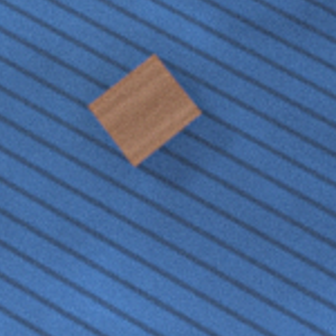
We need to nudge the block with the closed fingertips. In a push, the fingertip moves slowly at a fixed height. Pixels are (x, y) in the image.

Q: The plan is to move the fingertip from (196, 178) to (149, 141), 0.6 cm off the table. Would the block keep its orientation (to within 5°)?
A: No.
